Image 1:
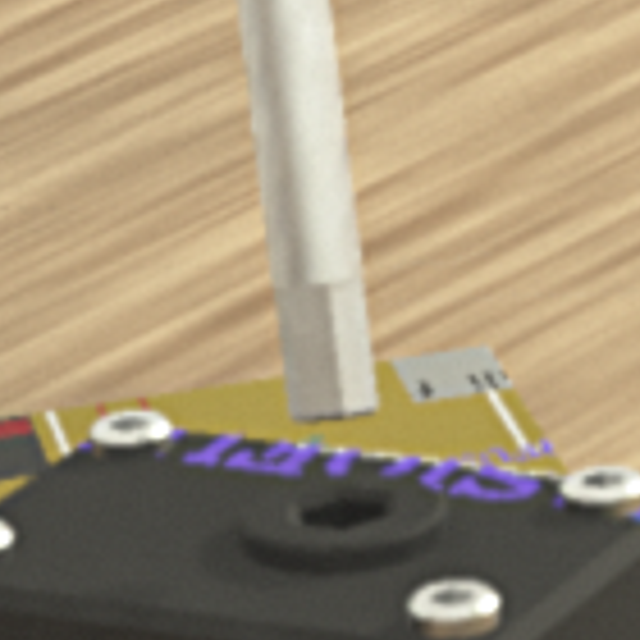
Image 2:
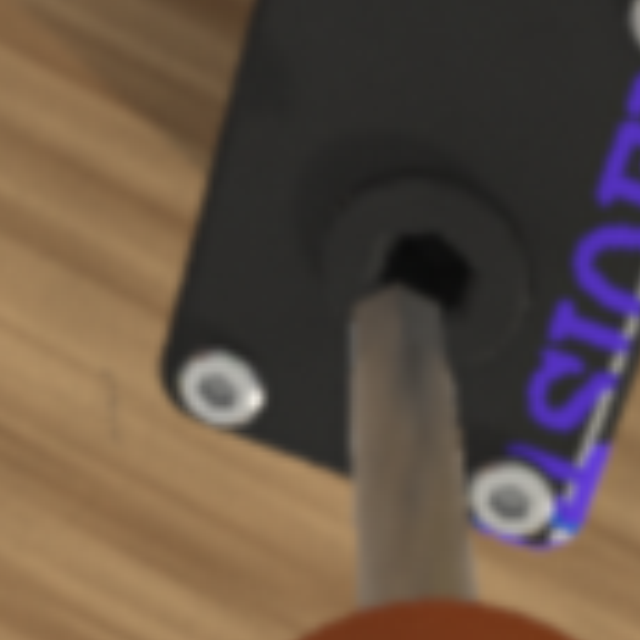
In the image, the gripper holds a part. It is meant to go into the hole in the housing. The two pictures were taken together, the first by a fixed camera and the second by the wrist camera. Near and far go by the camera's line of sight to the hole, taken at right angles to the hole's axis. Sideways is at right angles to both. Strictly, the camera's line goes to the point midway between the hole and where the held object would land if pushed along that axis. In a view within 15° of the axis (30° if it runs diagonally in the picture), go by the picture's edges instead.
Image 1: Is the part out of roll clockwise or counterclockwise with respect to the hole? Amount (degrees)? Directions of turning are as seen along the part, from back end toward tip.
counterclockwise, 15°
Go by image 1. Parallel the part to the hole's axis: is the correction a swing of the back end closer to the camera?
yes
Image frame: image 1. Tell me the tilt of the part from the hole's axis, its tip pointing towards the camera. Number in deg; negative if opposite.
+17
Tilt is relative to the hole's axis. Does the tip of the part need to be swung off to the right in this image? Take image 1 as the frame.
No.
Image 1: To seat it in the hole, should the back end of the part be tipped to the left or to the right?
right
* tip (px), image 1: [334, 418]
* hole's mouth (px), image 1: [342, 507]
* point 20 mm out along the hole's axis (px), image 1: [317, 251]
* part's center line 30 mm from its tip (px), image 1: [283, 8]
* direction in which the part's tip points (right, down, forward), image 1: [0.13, 0.99, 0.07]
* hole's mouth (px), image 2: [422, 277]
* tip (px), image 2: [395, 326]
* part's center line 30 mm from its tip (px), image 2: [412, 533]
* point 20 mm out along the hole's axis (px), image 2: [347, 422]
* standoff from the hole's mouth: 7.1 mm
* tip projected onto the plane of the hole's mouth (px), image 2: [420, 278]
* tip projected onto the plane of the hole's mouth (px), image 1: [342, 508]
